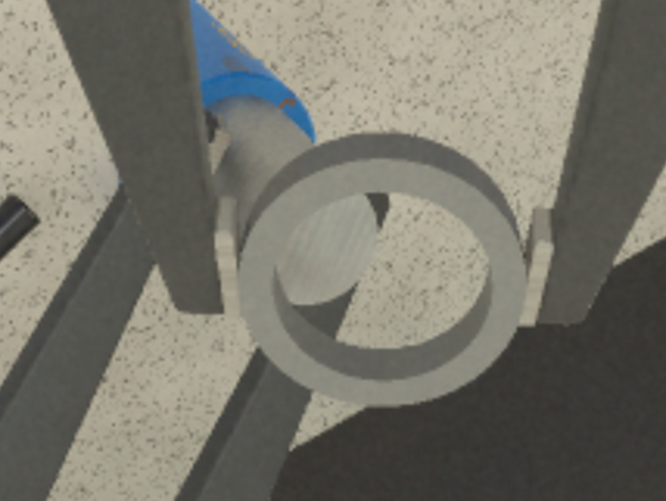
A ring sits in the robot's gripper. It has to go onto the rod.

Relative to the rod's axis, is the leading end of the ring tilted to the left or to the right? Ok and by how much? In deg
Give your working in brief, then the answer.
Leading end at (382, 261)
10 mm back along its center line: (383, 304)
If it were straight, that would be at (410, 291)
The difference has a component of 26.1 px to the left
At about 7.73 px/mm, that's 26.1 / 7.73 = 3.4 mm
Its rear end leans asin(3.4 / 10) = 20° that way, so its leading end points to the right
Answer: right, 20°
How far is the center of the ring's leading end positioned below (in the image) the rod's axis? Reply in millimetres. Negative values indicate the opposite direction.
-2.4
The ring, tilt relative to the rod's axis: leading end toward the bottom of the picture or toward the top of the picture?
up
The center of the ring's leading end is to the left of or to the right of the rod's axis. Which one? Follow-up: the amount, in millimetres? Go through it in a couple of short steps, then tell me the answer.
Leading end at (382, 261), rod at (312, 240)
Gap along the axis ≈ 15.4 mm
Pushed straight on, it lands at (344, 219)
Its miss has a component of 33.2 px to the right
Scale that way ≈ 6.99 px/mm
Offset = 33.2 / 6.99 = 4.7 mm
Answer: right, 4.7 mm
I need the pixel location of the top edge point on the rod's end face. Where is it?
(308, 173)
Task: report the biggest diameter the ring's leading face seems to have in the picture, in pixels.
278 px
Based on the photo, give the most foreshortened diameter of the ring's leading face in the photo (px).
242 px
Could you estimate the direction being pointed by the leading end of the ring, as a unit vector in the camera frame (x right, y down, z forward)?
[-0.04, -0.67, 0.74]
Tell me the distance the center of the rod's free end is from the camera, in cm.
18.2 cm
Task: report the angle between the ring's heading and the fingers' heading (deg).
67°
